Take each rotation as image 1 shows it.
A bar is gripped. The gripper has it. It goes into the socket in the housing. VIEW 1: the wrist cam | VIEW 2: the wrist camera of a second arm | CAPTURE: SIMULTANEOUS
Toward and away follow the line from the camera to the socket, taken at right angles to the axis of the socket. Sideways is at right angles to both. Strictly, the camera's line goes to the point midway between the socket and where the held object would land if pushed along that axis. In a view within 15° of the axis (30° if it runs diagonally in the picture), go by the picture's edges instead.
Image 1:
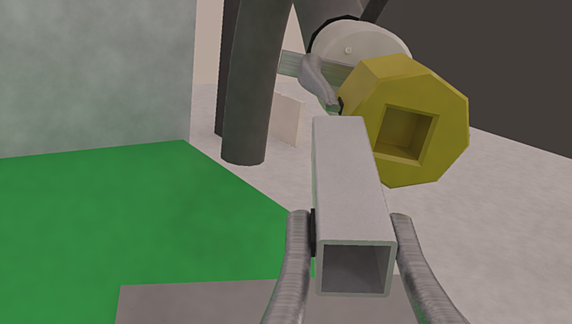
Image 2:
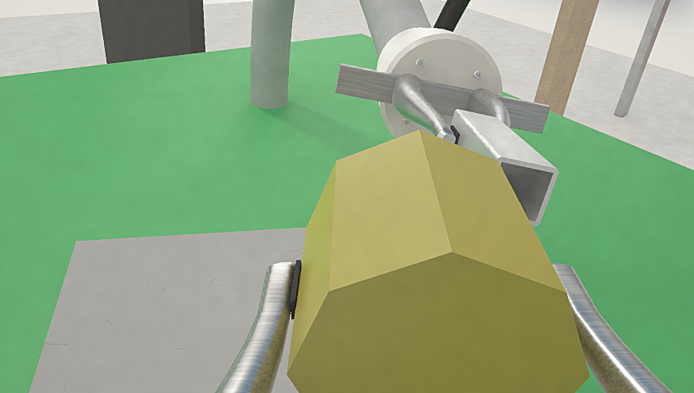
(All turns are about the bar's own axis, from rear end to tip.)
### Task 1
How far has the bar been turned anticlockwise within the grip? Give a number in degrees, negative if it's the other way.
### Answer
1.0
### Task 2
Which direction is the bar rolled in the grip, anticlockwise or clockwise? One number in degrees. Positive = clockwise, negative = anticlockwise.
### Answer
-1.0
